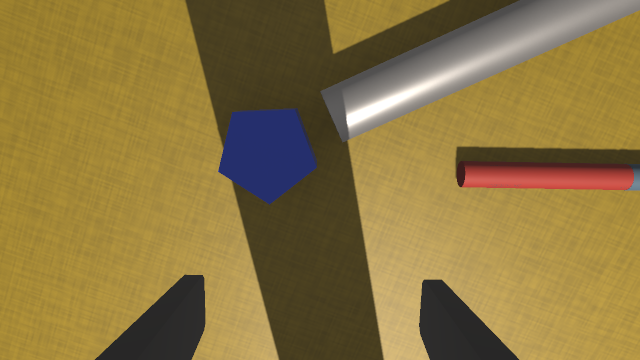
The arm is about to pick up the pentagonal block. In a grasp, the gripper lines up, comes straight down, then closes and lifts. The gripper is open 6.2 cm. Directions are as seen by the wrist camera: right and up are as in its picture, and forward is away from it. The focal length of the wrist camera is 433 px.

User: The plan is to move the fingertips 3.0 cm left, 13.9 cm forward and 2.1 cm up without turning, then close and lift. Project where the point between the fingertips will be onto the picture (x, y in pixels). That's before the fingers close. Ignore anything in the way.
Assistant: [267, 203]

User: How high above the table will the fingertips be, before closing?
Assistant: 1.0 cm

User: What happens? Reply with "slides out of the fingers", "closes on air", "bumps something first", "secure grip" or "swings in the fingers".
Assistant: slides out of the fingers
